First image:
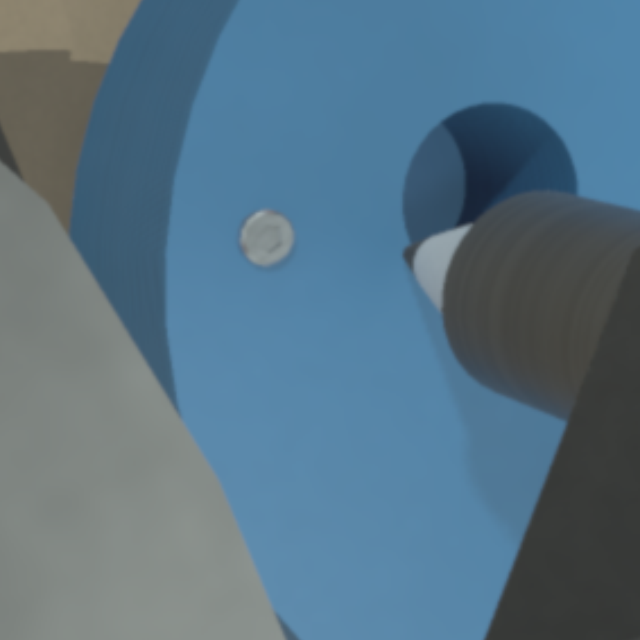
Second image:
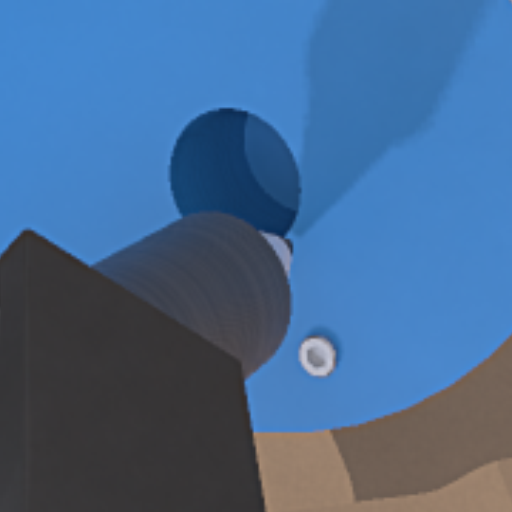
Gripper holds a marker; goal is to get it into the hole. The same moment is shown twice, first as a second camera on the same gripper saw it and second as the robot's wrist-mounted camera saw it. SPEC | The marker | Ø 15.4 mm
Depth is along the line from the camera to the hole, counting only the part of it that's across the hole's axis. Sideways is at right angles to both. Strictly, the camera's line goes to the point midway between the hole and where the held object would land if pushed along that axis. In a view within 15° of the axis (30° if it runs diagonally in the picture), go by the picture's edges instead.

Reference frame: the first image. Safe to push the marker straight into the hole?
No. Tilt the marker's back end 3.7 deg up in the image, pivoting on its leading end. Move the marker 5.4 mm up in the image and 7.4 mm away from the camera. Then slide it straight in.
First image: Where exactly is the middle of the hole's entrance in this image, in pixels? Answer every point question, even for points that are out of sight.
(492, 198)
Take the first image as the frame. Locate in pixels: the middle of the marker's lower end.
(411, 253)
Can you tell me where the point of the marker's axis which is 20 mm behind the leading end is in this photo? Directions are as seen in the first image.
(519, 288)
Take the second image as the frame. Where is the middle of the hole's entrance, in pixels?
(233, 181)
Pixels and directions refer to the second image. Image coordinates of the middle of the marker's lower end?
(286, 245)
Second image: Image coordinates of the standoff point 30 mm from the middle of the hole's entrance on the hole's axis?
(118, 239)
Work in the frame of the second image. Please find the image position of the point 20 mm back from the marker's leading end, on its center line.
(227, 285)
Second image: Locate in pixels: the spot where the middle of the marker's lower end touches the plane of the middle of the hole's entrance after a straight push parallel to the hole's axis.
(292, 241)
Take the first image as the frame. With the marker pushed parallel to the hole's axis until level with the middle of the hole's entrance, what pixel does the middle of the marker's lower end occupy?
(402, 252)
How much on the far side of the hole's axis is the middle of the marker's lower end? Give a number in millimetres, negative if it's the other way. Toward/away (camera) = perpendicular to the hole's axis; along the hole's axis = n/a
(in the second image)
-2.9
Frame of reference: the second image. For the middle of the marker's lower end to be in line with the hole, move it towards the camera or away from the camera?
Away
